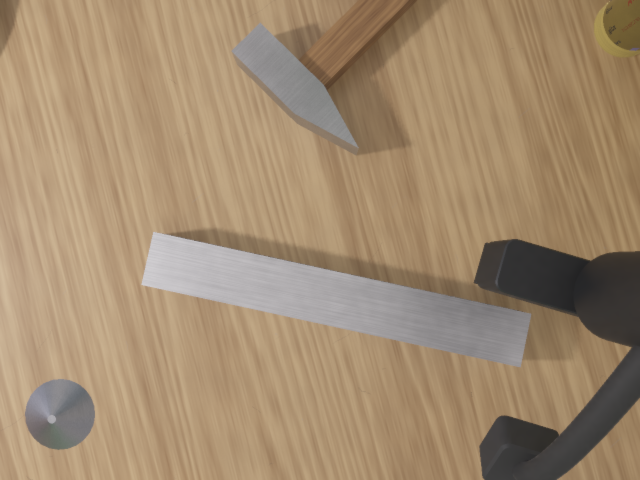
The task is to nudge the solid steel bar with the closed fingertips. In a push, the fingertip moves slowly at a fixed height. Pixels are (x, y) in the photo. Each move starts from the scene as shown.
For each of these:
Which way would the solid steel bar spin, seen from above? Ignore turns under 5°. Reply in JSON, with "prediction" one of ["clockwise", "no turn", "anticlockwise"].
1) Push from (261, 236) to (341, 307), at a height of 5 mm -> {"prediction": "anticlockwise"}
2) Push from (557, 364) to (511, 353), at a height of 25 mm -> {"prediction": "no turn"}
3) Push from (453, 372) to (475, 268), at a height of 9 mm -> {"prediction": "anticlockwise"}
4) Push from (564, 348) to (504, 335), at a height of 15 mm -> {"prediction": "no turn"}
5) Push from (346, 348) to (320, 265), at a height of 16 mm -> {"prediction": "no turn"}
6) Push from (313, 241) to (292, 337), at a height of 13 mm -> {"prediction": "anticlockwise"}
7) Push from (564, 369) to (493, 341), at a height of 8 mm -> {"prediction": "no turn"}
